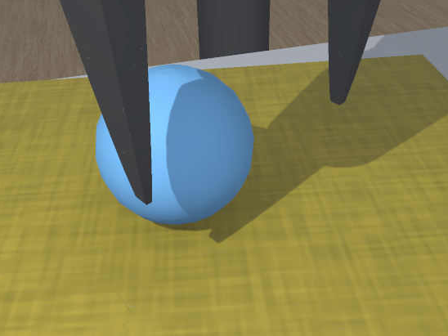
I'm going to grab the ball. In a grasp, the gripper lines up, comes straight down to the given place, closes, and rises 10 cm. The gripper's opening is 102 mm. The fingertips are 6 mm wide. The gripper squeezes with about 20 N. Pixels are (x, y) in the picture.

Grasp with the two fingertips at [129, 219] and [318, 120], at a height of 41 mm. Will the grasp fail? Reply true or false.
true
